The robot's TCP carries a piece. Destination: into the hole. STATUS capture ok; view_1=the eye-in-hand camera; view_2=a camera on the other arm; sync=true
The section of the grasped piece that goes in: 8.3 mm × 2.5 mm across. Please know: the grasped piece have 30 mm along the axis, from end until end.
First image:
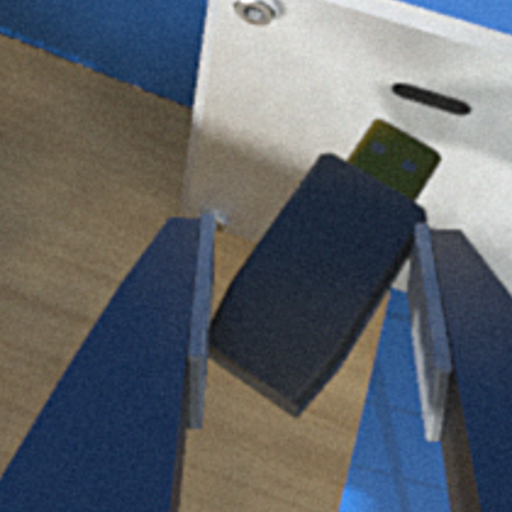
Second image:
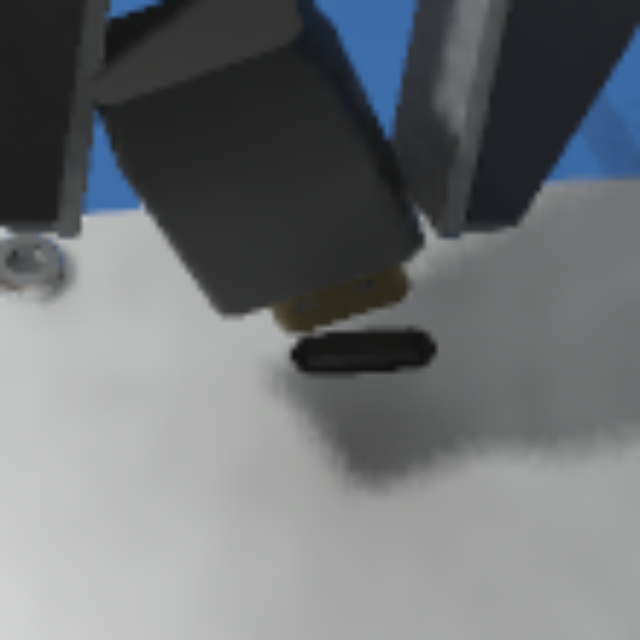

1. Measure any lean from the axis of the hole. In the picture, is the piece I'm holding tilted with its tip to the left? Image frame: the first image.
No

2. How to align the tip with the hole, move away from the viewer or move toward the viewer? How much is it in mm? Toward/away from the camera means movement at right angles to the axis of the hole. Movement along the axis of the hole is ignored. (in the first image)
0 mm

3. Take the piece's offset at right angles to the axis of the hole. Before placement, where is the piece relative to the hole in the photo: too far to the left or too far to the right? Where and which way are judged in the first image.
It's too far to the left.

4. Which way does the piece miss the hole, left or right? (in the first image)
left

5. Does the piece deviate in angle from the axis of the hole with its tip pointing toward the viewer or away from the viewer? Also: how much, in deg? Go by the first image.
Toward, 3°
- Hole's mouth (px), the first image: (431, 99)
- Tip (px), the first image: (408, 138)
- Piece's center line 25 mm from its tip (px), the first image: (277, 335)
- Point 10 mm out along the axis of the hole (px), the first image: (412, 179)
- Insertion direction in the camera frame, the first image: [0.30, -0.76, 0.58]
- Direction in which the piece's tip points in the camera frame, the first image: [0.57, -0.69, 0.46]
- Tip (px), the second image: (344, 303)
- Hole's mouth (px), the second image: (363, 351)
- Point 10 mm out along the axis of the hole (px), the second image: (370, 258)
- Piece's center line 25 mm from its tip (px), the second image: (219, 85)
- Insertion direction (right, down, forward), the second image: [0.03, 0.62, 0.78]
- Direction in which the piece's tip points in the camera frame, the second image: [0.31, 0.51, 0.80]
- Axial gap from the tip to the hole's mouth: 6 mm
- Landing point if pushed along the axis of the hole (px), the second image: (341, 353)
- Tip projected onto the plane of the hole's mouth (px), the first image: (418, 95)

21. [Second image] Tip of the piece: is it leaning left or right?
Right.

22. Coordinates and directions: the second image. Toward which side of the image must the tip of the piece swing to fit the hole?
Left

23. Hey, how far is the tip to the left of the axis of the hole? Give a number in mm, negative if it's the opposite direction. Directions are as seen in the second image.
1

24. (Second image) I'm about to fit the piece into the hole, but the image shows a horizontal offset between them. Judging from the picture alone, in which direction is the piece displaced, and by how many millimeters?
Left, 1 mm.
